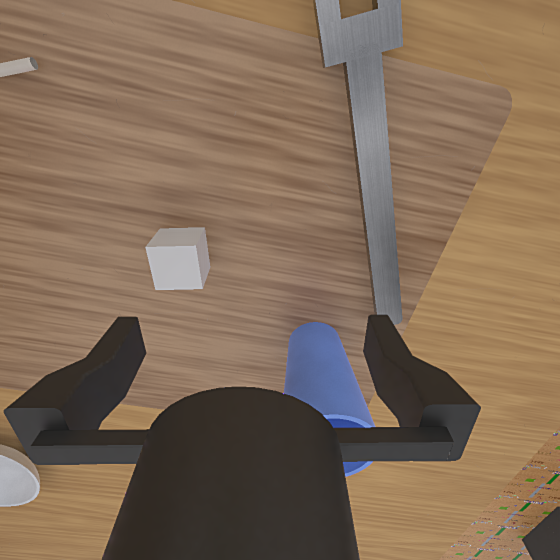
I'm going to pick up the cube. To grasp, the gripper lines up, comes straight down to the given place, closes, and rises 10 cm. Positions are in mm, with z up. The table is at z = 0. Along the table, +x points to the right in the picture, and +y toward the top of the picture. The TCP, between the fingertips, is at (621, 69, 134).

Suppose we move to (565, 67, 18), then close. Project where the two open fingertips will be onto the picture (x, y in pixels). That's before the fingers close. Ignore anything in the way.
(117, 235) and (249, 234)

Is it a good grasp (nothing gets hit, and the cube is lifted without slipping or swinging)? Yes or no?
Yes

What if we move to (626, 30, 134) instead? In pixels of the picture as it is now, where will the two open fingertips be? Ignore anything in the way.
(168, 401) and (365, 400)

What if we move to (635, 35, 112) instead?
(195, 361) and (375, 360)

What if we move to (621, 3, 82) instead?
(189, 366) and (335, 365)

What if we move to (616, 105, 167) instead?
(59, 312) and (386, 310)

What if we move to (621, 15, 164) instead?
(143, 482) and (365, 480)

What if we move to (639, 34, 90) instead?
(210, 335) and (372, 334)

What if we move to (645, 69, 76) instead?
(218, 270) and (384, 269)

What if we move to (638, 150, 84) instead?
(181, 113) and (400, 112)
